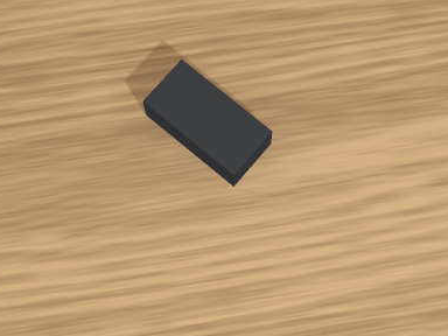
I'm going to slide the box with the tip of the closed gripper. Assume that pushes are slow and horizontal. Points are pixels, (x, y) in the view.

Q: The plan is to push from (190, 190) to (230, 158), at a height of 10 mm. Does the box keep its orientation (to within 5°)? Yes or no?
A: No
